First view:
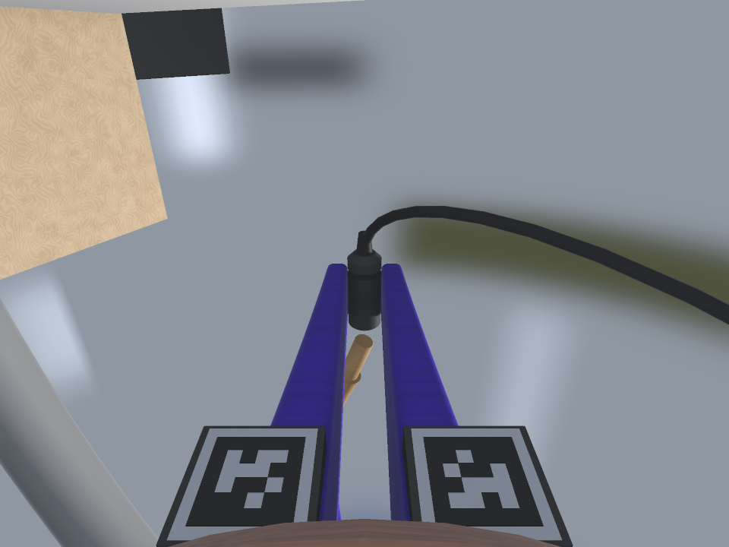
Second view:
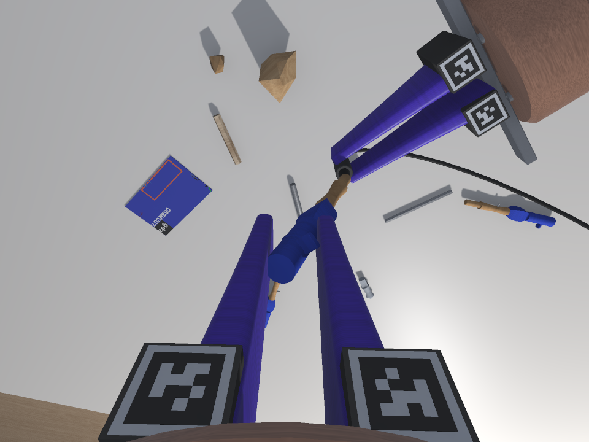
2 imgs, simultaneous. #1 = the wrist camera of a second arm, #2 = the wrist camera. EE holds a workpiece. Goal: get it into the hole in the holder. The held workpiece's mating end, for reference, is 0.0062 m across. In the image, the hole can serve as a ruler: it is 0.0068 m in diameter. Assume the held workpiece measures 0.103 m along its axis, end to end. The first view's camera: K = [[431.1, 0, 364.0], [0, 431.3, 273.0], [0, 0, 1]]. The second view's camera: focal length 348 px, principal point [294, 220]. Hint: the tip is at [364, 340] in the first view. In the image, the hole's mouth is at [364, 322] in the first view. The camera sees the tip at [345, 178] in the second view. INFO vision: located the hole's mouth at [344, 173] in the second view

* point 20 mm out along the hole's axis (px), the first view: [364, 372]
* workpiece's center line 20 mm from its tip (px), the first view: [346, 380]
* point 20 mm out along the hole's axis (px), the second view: [348, 189]
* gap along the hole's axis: 7 mm
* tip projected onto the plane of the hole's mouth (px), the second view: [344, 173]
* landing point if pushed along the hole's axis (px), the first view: [364, 322]

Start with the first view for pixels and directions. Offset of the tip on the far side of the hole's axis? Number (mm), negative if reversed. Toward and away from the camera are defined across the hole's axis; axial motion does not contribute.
0

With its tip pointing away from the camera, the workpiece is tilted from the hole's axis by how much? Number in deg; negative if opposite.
-9
